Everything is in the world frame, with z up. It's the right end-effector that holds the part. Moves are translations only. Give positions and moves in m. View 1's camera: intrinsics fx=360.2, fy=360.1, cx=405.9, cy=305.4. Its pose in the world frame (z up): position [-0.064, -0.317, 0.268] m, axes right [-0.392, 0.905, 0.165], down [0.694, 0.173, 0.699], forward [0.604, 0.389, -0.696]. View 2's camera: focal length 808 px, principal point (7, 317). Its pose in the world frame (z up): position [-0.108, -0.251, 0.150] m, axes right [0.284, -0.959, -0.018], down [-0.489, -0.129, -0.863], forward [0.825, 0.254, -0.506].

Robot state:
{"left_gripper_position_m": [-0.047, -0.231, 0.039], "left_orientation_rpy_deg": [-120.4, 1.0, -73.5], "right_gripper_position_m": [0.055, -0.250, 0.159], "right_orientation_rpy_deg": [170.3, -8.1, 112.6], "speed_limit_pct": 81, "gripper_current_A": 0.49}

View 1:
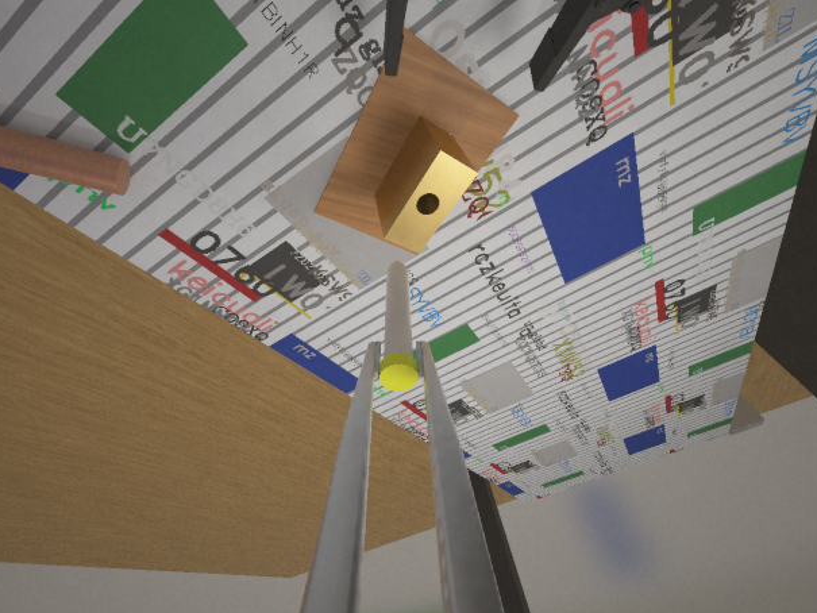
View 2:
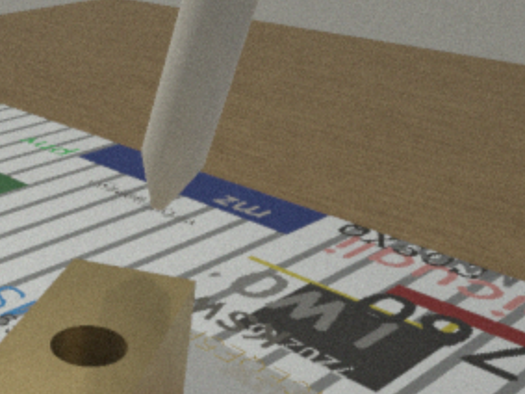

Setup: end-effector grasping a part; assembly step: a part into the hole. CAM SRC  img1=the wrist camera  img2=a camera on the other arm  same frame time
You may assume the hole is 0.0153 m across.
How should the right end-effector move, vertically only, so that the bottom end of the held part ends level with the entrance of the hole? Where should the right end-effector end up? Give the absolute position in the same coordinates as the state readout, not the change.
[0.055, -0.250, 0.145]
